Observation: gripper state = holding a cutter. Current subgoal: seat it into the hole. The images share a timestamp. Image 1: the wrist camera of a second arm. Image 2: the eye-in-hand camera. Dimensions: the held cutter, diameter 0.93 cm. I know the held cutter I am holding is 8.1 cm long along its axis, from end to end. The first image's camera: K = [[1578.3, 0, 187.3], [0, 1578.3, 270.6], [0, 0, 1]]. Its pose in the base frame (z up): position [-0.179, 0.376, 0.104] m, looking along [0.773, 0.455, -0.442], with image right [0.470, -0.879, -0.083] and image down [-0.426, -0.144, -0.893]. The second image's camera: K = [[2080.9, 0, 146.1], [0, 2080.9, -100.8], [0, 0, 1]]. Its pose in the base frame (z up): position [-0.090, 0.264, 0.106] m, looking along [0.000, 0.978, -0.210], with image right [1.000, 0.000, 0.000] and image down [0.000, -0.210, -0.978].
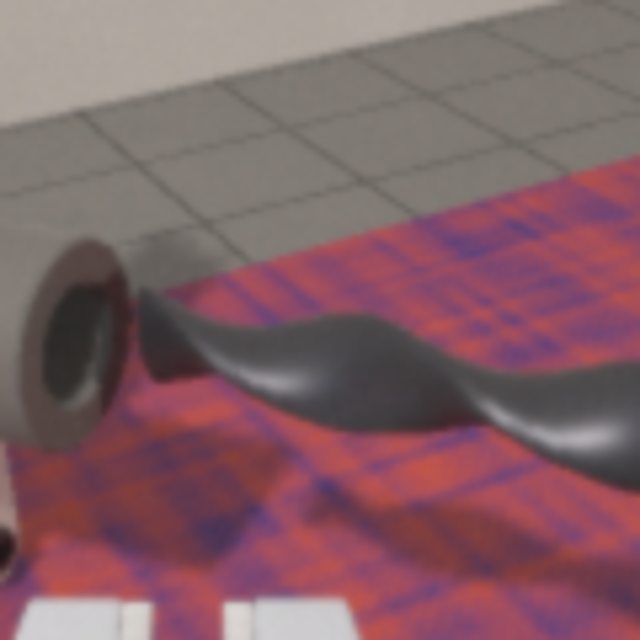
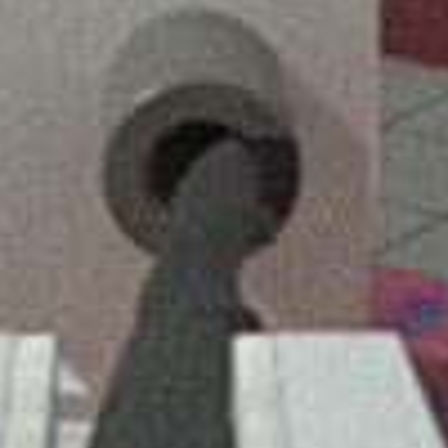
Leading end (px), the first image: [152, 334]
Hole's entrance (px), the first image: [78, 345]
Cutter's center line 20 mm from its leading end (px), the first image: [366, 374]
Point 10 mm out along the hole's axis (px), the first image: [185, 366]
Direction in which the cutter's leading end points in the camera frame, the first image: [-0.81, -0.13, 0.57]
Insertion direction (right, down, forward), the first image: [-0.88, -0.14, 0.45]
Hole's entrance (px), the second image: [201, 174]
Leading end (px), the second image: [233, 189]
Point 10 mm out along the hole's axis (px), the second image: [204, 214]
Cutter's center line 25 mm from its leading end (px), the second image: [210, 279]
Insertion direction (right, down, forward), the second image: [0.00, -0.21, 0.98]
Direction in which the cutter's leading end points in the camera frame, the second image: [0.11, -0.14, 0.98]
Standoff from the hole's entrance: 6 mm
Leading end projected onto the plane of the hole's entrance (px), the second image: [231, 167]
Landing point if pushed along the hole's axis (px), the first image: [94, 323]
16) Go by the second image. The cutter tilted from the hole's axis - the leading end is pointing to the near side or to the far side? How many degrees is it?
4.8° to the far side
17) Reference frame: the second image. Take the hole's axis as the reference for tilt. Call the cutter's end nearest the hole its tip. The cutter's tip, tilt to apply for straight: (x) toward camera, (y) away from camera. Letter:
x
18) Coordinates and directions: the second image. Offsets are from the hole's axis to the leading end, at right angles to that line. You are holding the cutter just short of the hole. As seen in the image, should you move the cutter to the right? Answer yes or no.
No
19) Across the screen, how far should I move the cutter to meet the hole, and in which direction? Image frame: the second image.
3 mm to the left
